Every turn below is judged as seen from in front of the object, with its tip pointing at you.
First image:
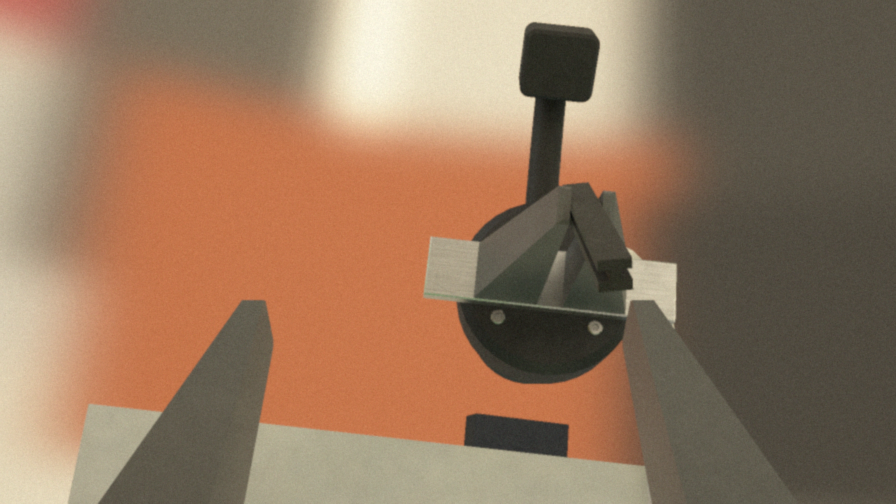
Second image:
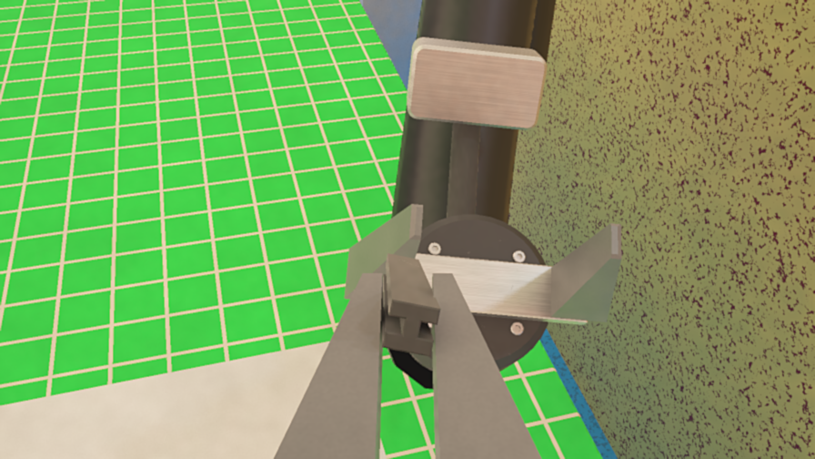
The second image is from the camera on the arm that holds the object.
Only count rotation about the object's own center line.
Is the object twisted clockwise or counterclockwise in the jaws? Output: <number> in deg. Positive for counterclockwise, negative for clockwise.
12
